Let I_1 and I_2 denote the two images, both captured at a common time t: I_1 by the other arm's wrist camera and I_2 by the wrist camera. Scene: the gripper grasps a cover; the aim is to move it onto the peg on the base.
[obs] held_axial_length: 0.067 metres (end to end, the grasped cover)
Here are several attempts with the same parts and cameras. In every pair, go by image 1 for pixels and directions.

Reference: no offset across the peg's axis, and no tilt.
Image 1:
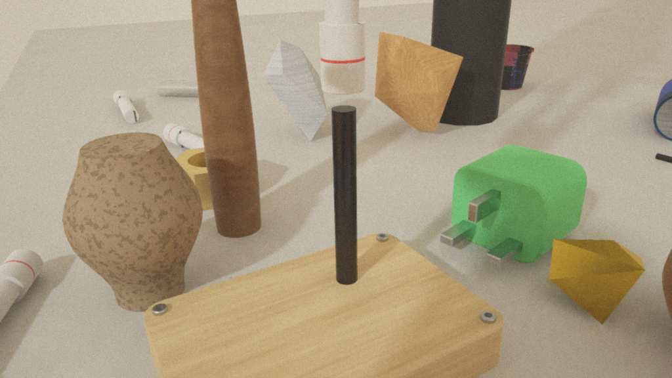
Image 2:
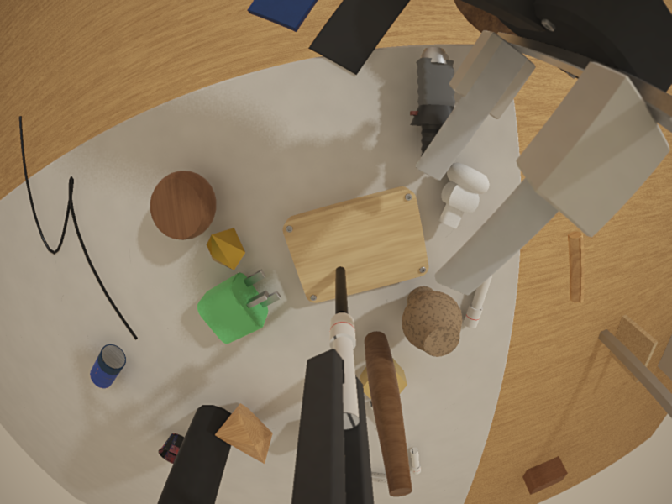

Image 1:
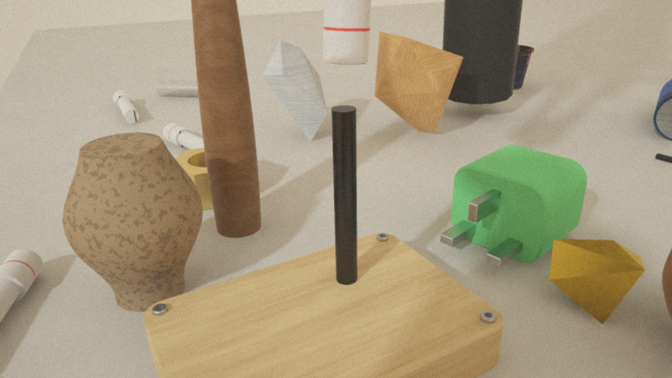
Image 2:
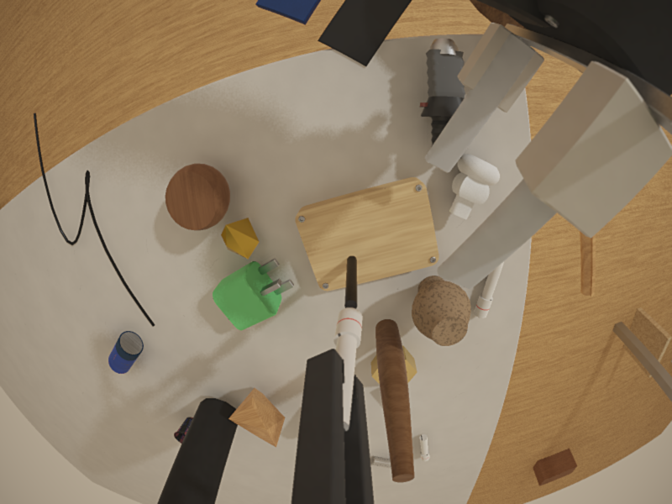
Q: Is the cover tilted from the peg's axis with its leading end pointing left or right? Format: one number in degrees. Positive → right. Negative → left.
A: -2.8
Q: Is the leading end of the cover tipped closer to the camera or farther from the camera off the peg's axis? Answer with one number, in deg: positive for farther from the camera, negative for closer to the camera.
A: -4.3
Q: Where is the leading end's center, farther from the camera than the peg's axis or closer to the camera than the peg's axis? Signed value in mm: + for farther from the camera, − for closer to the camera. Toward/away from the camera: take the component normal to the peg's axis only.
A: -2.3

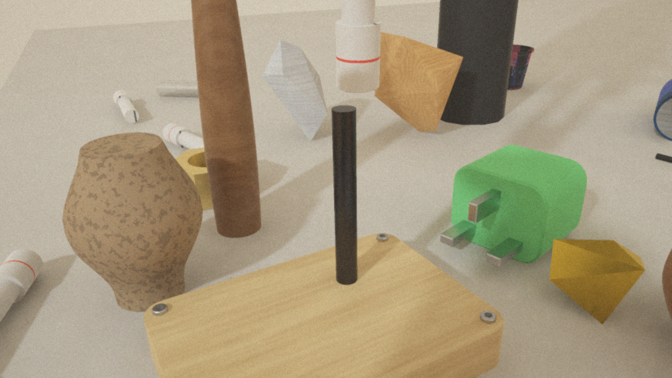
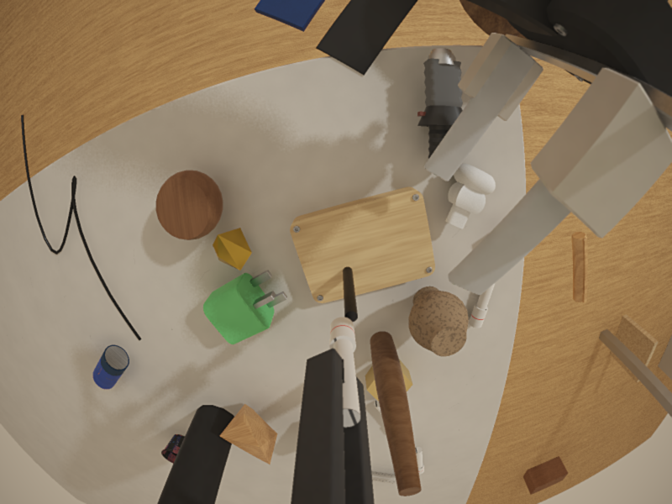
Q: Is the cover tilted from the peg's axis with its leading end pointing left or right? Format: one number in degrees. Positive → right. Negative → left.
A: -0.7
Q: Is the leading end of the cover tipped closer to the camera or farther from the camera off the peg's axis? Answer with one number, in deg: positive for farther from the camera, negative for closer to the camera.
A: 4.0
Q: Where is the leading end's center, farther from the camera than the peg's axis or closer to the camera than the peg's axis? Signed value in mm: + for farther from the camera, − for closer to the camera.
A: 4.3
